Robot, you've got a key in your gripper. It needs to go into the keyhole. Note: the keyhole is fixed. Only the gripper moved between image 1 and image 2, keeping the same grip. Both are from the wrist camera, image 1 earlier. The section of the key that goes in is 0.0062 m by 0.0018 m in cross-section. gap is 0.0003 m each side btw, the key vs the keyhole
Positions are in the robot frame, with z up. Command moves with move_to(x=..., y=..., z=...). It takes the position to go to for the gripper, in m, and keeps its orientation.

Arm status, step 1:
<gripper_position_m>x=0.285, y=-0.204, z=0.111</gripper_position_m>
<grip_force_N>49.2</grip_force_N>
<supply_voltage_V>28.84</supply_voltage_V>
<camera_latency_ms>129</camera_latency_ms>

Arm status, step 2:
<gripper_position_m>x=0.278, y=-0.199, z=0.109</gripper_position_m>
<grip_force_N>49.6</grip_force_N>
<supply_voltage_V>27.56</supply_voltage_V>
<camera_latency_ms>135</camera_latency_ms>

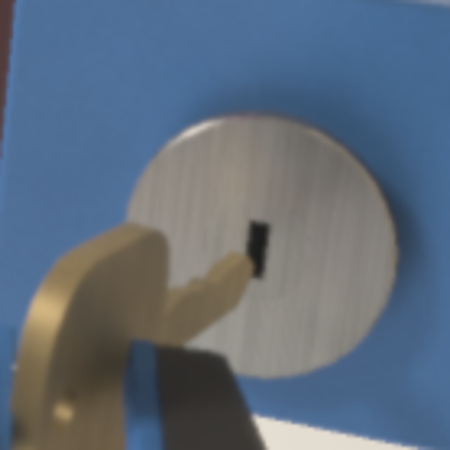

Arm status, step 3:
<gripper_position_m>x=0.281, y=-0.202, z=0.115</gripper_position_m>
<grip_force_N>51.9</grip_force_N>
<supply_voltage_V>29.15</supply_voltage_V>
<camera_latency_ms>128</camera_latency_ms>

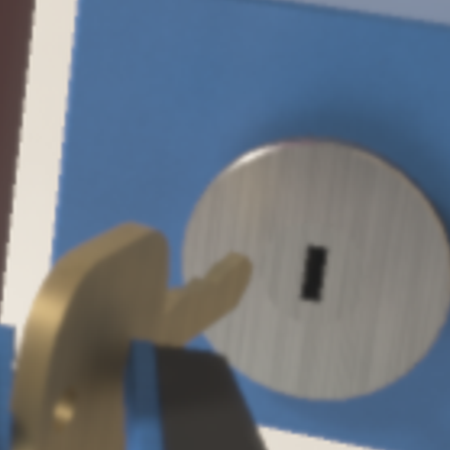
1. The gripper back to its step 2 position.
move_to(x=0.278, y=-0.199, z=0.109)
